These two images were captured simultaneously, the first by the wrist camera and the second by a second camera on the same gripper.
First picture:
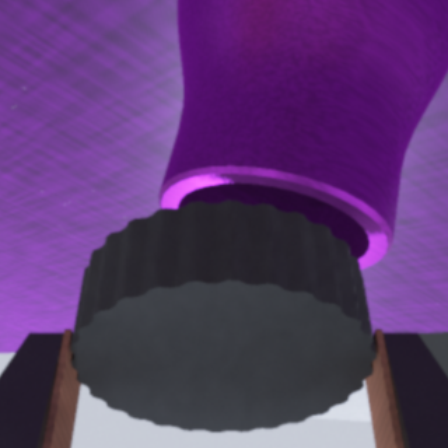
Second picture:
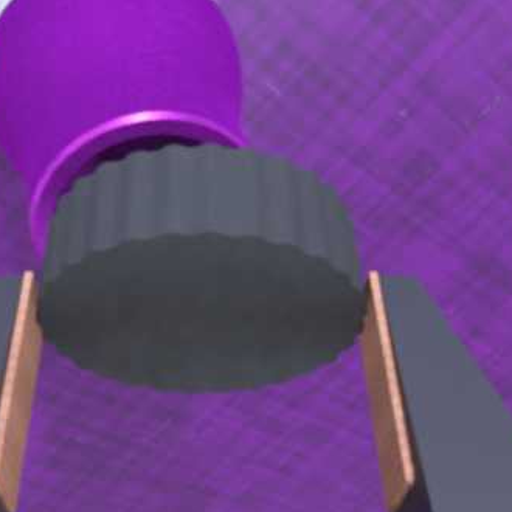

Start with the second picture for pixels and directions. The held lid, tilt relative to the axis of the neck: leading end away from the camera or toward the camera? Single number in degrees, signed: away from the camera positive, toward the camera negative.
-14
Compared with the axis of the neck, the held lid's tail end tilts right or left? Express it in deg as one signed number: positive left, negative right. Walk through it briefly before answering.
Leading end at (201, 242)
10 mm back along its center line: (201, 298)
If it were straight, that would be at (216, 284)
The difference has a component of 17.9 px left
At about 6.64 px/mm, that's 17.9 / 6.64 = 2.7 mm
Its tail end leans asin(2.7 / 10) = 16° that way, so its leading end points right
So: 16
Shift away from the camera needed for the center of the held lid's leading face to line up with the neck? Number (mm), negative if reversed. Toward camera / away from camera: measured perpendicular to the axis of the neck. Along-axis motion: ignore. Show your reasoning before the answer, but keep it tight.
The second picture: leading end at (201, 242), neck at (152, 218)
The first picture: leading end at (223, 293), neck at (271, 230)
Let g be the gap along the axis, d the offset away from the second picture's camera, and s the offset to the right in the second picture
s ≈ 6.7 mm
In the second picture it looks 5.8 mm out along the axis: 0.62 g + 0.78 d - 0.03 s = 5.8
In the first picture it looks 12.5 mm out along the axis: 0.92 g - 0.38 d + 0.09 s = 12.5
Solving: g = 12.1 mm, d = -1.9 mm
So: 1.9
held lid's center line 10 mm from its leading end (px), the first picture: (223, 344)
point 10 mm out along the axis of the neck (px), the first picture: (260, 283)
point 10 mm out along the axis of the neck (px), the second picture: (162, 255)
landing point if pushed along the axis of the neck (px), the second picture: (186, 198)
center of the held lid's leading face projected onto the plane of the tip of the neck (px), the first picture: (237, 230)
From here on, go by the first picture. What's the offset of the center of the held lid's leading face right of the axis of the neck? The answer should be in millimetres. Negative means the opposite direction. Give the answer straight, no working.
-6.0
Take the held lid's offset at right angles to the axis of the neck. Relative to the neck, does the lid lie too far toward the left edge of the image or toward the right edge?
It lies too far toward the left edge.
